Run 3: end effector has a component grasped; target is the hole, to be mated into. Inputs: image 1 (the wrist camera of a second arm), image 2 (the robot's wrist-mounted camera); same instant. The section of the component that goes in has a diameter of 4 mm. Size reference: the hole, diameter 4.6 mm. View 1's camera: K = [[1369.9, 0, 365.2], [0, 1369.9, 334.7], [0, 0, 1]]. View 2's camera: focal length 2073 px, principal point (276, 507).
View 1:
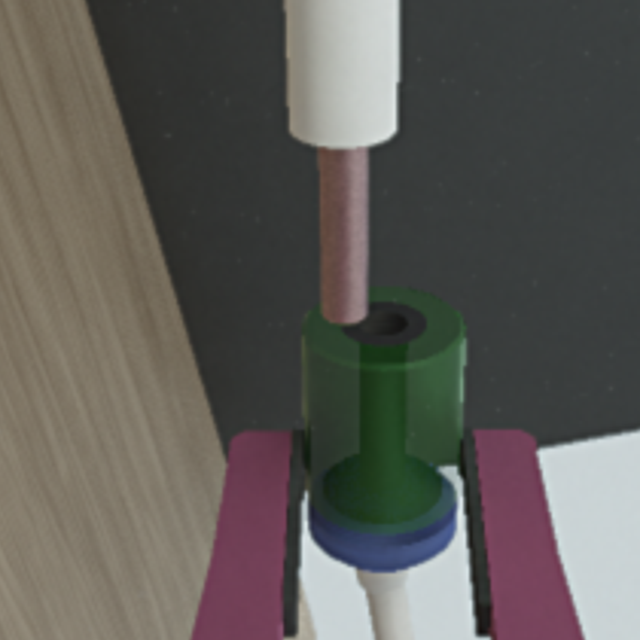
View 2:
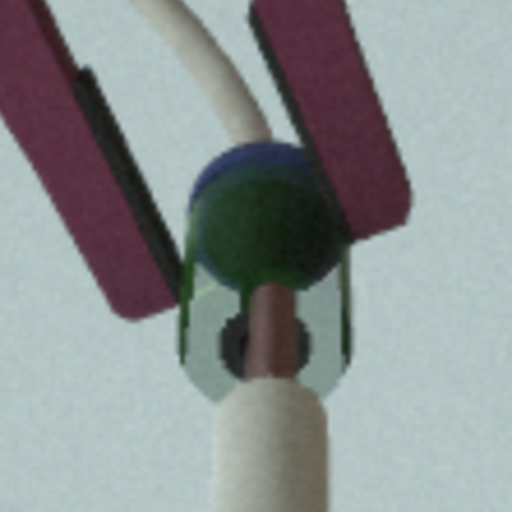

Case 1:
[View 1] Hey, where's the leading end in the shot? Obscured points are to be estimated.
(344, 318)
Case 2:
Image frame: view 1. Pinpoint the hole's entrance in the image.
(383, 323)
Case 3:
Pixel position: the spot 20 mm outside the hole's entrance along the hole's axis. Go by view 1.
(384, 123)
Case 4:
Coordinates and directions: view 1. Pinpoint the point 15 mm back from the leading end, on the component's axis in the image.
(343, 160)
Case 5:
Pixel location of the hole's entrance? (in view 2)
(265, 346)
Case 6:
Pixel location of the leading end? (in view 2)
(273, 300)
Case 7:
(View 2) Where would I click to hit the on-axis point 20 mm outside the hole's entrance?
(262, 483)
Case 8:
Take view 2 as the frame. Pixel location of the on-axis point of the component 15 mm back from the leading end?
(271, 402)
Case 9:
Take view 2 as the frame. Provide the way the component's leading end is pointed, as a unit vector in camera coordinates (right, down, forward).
[0.01, -0.60, 0.80]
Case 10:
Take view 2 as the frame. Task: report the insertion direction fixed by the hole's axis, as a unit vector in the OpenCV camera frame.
[0.01, -0.60, 0.80]
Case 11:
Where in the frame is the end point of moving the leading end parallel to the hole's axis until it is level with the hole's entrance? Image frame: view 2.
(273, 273)
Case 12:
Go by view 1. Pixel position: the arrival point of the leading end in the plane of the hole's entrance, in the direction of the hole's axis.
(345, 359)
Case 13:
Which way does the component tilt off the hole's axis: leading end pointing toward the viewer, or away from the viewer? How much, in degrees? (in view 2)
0.0 degrees
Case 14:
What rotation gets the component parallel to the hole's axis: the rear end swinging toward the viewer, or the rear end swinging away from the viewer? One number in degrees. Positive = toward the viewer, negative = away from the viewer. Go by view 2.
0.0
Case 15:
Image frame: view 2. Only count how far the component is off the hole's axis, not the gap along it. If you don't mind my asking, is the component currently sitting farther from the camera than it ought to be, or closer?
closer
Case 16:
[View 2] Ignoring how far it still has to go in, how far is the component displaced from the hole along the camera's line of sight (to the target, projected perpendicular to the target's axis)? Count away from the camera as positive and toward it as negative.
-7 mm
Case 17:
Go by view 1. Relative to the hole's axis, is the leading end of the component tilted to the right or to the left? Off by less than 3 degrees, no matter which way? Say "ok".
ok
